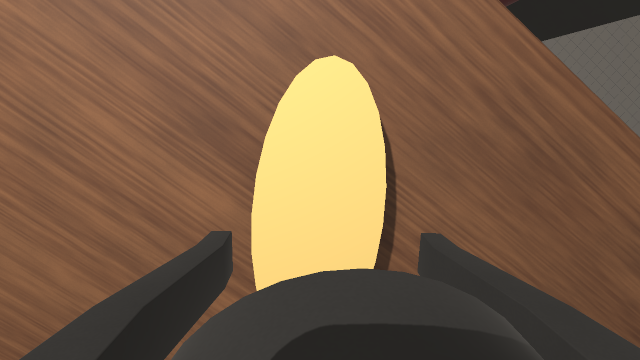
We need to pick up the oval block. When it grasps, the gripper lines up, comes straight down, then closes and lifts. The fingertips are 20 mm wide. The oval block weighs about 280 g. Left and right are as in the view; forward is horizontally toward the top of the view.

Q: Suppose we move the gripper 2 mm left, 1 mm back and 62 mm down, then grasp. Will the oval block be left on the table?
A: No

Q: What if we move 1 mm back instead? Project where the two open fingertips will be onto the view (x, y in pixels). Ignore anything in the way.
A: (232, 252) and (418, 254)

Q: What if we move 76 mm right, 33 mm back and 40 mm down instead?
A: (373, 272) and (515, 273)
